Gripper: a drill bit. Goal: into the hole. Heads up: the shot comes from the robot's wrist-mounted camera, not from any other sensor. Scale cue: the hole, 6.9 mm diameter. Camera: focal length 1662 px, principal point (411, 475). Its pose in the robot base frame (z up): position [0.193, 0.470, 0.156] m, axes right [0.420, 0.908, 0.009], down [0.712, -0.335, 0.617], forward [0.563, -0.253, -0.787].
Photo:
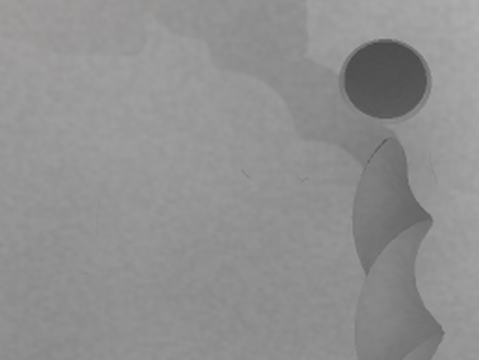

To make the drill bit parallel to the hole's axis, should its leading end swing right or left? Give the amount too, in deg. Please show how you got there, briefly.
Leading end at (390, 172)
20 mm back along its center line: (397, 296)
If it were straight, that would be at (389, 297)
The difference has a component of 7.5 px right
At about 13.17 px/mm, that's 7.5 / 13.17 = 0.6 mm
Its back end leans asin(0.6 / 20) = 2° that way, so its leading end points left
So: Right, 2°

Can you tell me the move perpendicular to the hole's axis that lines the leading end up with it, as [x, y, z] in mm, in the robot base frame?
[-7.1, 2.9, 0.0]

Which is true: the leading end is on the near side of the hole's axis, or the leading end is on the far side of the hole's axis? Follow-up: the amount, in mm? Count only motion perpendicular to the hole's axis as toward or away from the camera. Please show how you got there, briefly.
Leading end at (390, 172), hole at (385, 82)
Gap along the axis ≈ 1.1 mm
Pushed straight in, it lands at (390, 166)
Its miss has a component of 83.6 px to the far side
Scale that way ≈ 10.84 px/mm
Offset = 83.6 / 10.84 = 7.7 mm
So: Far side, 7.7 mm

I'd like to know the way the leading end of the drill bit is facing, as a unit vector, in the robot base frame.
[-0.01, -0.03, -1.00]

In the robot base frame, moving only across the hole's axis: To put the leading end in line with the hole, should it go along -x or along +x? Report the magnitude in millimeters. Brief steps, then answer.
Move right ≈ -0.4 mm, along [0.43, 0.90, 0.00]
Move to the far side ≈ -7.7 mm, along [0.90, -0.43, 0.00]
x: -0.4 × 0.43 + -7.7 × 0.9 = -7.1 mm
So: -x, 7.1 mm

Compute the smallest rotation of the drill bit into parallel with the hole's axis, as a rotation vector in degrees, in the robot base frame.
[2, -1, 0]

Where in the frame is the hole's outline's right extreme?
(426, 83)

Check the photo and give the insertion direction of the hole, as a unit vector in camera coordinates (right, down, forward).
[-0.01, -0.62, 0.79]

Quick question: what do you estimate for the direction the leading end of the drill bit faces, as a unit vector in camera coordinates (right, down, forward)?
[-0.04, -0.62, 0.79]
